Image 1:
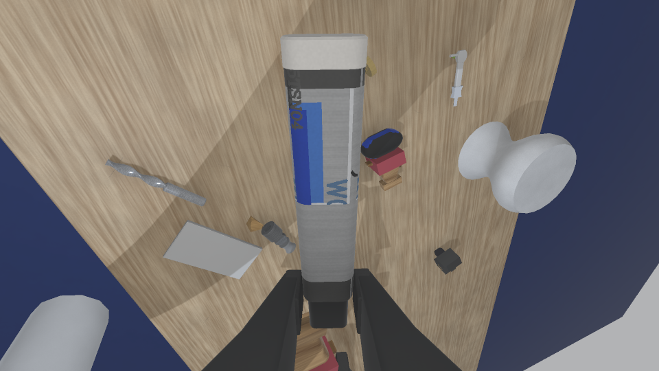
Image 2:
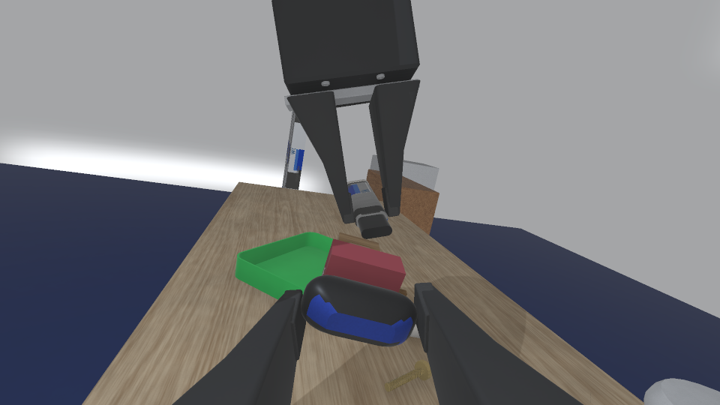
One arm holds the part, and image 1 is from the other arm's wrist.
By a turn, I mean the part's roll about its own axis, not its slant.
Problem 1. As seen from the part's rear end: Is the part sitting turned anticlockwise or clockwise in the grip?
clockwise
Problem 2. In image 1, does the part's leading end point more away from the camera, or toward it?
toward
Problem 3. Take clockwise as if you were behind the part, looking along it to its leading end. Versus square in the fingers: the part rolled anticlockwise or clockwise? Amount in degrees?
clockwise, 20°
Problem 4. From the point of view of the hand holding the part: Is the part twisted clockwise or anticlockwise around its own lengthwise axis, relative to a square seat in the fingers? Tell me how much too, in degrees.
clockwise, 20°
